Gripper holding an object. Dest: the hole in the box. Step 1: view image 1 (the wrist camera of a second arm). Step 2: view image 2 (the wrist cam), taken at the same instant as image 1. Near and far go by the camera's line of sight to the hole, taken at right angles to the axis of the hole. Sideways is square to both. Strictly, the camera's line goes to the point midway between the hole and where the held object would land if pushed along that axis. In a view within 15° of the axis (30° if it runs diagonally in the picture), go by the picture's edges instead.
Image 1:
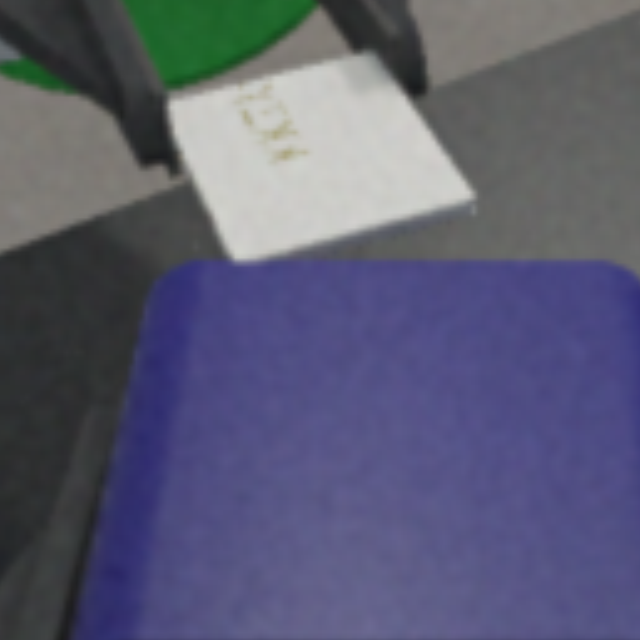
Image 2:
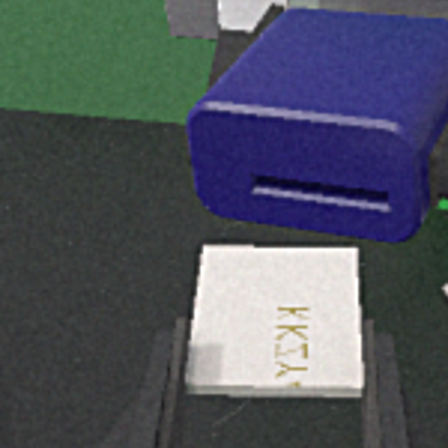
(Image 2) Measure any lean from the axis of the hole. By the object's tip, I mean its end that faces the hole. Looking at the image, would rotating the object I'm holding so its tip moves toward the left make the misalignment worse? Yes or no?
Yes
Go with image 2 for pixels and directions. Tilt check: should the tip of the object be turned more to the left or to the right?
right
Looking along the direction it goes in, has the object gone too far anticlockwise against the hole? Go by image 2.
No
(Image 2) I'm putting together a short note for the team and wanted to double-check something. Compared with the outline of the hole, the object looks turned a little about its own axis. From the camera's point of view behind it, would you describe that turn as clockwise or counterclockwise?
Clockwise
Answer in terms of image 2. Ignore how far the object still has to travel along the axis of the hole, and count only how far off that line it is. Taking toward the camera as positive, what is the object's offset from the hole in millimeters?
2.0 mm
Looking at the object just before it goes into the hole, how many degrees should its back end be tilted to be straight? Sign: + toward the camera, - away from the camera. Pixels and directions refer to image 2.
-9.8°
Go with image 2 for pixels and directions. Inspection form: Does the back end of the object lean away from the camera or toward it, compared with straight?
The back end leans 9.8° toward the camera.
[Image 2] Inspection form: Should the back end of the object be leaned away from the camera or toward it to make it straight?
The back end should be leaned 9.8° away from the camera.
